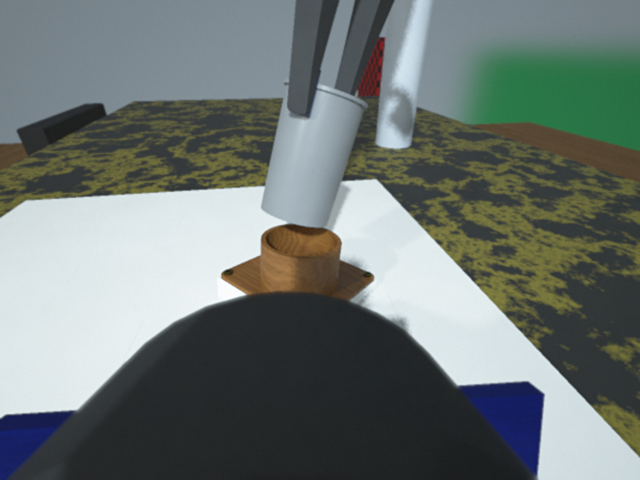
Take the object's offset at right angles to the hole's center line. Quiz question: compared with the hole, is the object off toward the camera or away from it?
Away from it
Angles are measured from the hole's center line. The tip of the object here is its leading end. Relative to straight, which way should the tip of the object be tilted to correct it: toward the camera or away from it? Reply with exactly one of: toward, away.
away
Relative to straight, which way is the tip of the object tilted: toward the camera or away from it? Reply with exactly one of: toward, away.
toward
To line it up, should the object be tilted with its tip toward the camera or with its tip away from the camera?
Tilt it 7° with its tip away from the camera.
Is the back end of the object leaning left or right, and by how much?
Right, 11°
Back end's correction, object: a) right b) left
b
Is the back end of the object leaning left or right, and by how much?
Right, 11°
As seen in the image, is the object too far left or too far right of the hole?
Too far left
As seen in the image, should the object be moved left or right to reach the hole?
Right
